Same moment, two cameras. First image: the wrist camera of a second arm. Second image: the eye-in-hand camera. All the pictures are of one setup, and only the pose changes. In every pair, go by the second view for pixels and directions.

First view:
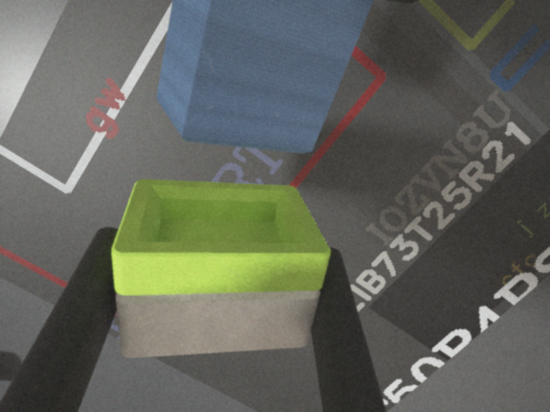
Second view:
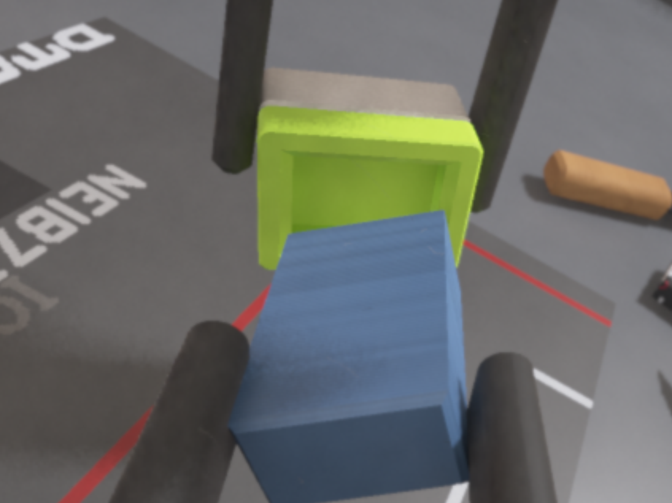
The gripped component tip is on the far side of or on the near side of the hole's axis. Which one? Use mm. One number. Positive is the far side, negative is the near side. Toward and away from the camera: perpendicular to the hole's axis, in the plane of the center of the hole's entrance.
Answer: -2.5
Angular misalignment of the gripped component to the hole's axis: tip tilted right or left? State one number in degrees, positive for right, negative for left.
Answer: 9
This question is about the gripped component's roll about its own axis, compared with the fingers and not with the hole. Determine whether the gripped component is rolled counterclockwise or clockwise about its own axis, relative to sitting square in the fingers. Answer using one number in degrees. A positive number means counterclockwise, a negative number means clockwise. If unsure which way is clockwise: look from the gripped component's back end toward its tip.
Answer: 19
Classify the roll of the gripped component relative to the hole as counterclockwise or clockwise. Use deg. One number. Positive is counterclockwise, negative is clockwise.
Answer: 19
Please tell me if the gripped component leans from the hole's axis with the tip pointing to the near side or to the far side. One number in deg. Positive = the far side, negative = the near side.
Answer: 6
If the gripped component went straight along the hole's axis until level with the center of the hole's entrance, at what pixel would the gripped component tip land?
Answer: (367, 197)
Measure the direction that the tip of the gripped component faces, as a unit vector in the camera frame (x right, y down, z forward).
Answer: [-0.05, -0.58, 0.81]

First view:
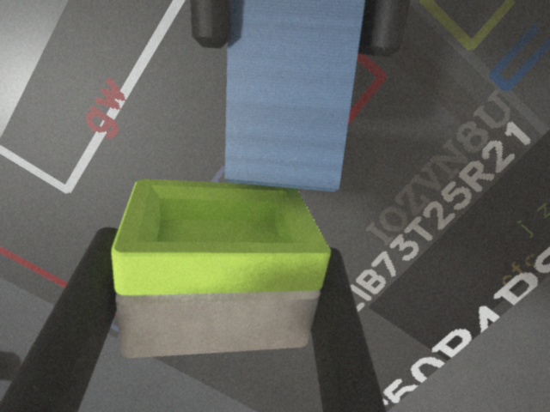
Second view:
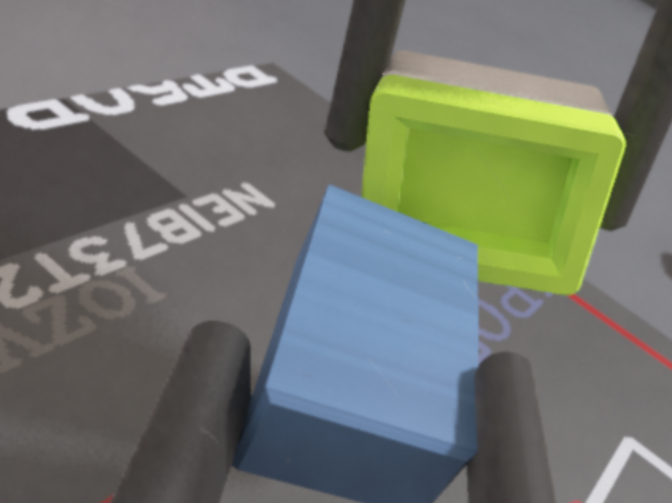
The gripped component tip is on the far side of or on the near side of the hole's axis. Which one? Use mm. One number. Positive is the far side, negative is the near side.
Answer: 7.3
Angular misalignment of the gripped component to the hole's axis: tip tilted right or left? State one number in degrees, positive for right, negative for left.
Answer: -2
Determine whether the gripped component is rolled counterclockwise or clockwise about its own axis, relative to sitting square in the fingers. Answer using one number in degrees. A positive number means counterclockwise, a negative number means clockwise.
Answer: -16
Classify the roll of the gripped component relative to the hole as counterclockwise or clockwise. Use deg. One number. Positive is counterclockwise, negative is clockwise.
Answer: -17
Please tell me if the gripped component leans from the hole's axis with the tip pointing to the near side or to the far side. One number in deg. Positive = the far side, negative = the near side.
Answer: -8
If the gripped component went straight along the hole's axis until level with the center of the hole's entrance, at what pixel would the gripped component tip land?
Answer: (390, 234)
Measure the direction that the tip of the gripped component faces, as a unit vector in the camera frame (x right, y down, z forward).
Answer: [0.00, -0.65, 0.76]
